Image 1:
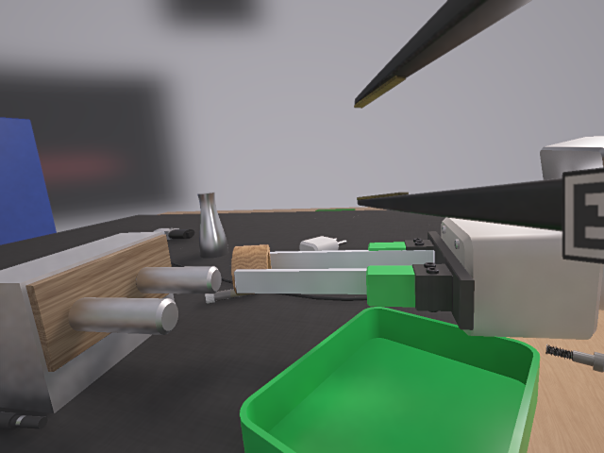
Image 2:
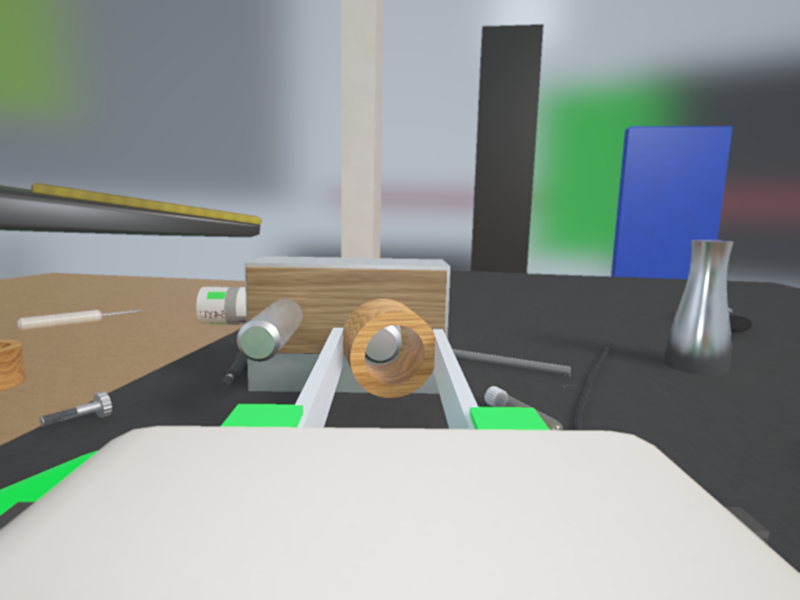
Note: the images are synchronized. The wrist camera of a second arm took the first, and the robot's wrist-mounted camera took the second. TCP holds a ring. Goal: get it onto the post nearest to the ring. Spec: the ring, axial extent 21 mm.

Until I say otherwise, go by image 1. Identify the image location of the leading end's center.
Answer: (236, 270)
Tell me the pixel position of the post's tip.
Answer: (216, 280)
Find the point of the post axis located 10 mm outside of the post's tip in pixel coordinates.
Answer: (230, 280)
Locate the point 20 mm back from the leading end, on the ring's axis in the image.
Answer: (267, 268)
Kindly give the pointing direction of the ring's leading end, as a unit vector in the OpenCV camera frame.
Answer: [-1.00, 0.06, -0.02]
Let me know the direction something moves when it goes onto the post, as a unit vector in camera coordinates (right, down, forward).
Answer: [-0.97, 0.04, 0.23]
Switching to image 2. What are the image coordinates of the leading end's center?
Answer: (381, 338)
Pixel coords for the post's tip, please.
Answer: (380, 344)
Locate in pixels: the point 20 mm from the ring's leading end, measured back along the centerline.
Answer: (394, 354)
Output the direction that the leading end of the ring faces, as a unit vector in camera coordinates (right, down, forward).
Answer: [-0.26, -0.20, 0.94]
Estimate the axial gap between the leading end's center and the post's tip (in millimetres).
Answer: 15 mm
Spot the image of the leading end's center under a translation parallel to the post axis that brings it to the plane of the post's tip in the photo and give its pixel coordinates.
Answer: (381, 329)
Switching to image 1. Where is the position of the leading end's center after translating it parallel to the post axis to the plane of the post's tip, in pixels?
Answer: (215, 270)
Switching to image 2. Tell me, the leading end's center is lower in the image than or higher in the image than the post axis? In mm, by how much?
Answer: higher, 7 mm
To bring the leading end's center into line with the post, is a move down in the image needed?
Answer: yes
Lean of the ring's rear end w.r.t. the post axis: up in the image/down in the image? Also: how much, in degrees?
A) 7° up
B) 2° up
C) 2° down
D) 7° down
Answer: C
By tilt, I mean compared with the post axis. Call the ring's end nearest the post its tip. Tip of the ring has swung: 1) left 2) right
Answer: 1
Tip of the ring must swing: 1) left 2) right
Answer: 2
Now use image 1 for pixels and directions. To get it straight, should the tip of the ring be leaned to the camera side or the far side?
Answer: Lean it 14° to the far side.
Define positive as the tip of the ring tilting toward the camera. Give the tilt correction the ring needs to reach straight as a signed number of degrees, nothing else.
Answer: -14
